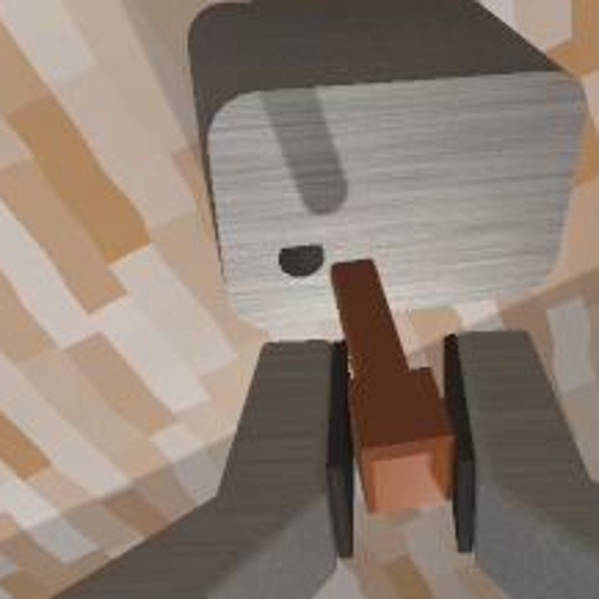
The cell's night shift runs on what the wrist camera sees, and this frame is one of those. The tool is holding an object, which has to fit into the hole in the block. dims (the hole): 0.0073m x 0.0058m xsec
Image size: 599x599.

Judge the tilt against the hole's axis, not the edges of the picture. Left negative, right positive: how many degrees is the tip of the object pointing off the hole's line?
4.0°
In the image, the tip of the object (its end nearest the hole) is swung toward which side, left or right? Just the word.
right
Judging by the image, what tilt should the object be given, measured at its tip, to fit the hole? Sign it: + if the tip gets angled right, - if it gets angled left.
-4.0°
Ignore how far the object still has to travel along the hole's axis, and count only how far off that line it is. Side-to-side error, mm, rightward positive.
6.5 mm
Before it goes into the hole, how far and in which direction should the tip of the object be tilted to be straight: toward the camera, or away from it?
2.9° toward the camera
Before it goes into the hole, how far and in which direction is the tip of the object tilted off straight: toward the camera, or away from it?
2.9° away from the camera
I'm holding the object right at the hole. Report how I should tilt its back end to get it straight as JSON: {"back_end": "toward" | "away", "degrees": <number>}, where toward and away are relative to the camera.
{"back_end": "away", "degrees": 2.9}
